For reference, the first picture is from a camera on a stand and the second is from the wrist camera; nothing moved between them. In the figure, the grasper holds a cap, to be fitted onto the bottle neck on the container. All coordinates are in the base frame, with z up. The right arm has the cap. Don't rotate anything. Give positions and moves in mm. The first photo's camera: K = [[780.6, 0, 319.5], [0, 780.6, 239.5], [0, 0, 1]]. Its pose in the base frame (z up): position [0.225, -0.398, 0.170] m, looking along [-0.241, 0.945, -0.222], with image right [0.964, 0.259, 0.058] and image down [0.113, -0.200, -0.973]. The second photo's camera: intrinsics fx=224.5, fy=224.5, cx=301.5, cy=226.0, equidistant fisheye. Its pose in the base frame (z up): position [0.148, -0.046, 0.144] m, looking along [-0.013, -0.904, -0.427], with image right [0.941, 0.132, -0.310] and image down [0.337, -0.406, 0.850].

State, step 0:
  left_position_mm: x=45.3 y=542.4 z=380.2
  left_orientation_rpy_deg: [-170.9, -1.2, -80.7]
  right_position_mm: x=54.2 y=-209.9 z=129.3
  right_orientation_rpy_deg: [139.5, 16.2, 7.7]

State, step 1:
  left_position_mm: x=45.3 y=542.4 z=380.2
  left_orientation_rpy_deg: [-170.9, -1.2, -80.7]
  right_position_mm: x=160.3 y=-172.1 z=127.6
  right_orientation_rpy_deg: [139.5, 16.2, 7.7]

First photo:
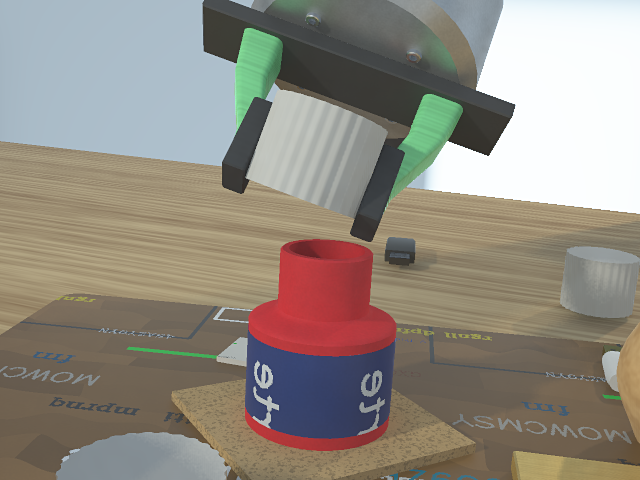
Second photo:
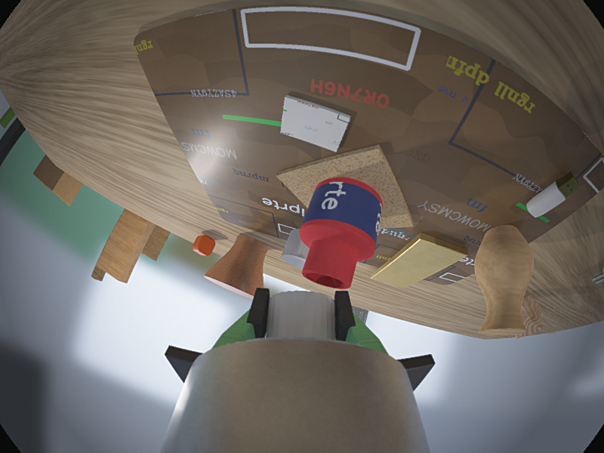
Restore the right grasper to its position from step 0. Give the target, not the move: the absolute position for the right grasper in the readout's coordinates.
x=54.2 y=-209.9 z=129.3
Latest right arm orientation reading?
[139.5, 16.2, 7.7]
